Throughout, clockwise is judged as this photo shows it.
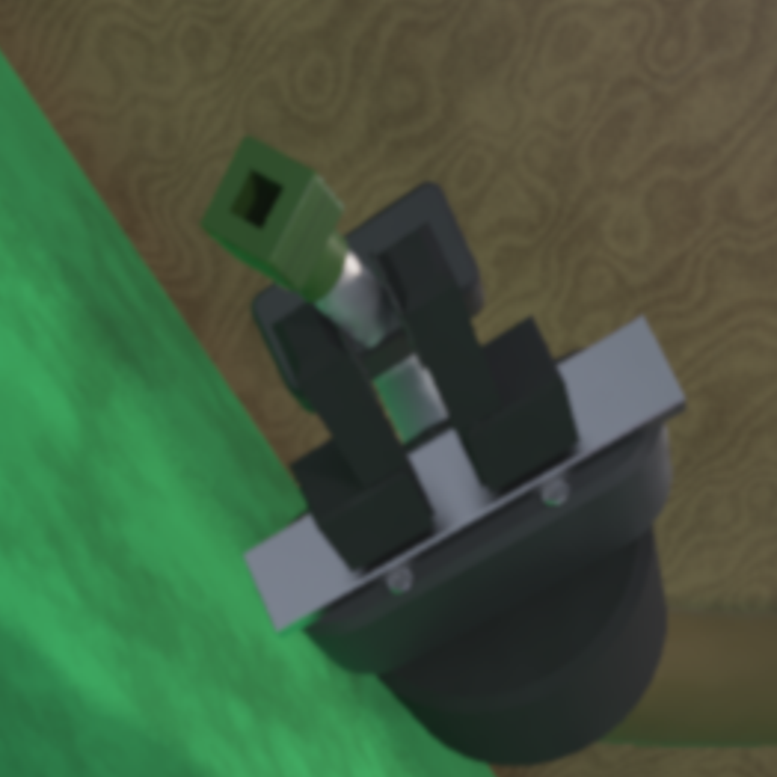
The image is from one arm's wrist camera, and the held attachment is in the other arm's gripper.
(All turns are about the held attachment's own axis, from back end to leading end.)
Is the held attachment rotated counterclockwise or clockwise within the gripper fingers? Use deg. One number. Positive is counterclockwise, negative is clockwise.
30
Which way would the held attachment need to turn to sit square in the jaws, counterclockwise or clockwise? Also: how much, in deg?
clockwise, 30°
